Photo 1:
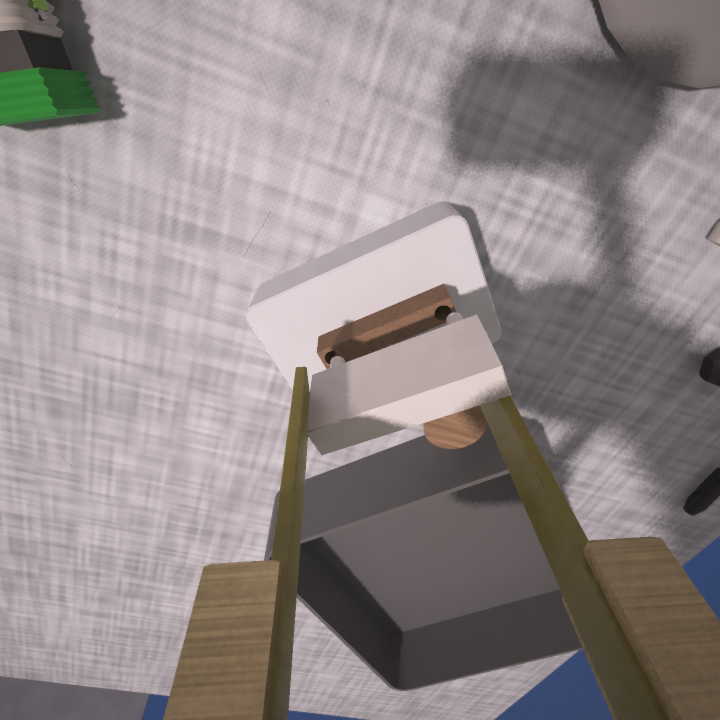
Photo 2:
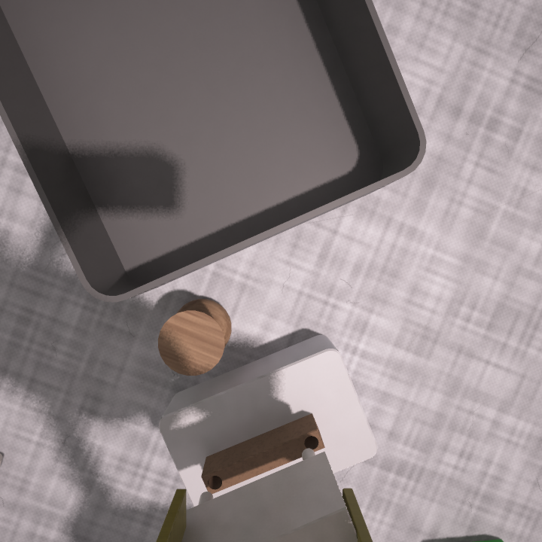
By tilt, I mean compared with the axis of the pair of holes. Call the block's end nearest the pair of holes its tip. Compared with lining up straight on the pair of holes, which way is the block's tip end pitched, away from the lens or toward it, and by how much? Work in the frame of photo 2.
Away from the lens, 3°

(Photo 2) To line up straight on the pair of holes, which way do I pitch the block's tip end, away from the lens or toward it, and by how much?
Toward the lens, 3°

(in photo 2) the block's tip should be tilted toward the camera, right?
yes

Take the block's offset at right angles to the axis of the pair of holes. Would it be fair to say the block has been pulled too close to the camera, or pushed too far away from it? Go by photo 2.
pushed

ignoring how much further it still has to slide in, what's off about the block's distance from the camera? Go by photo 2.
it's too far

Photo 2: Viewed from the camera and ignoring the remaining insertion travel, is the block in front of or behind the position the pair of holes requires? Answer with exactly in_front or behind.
behind

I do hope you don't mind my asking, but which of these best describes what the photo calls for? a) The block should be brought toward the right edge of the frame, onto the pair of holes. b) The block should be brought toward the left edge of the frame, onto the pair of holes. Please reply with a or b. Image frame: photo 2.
a

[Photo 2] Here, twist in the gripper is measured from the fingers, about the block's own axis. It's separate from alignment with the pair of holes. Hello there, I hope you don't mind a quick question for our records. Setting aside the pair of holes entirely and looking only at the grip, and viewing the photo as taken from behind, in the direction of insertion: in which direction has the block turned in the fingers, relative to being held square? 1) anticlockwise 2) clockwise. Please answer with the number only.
1
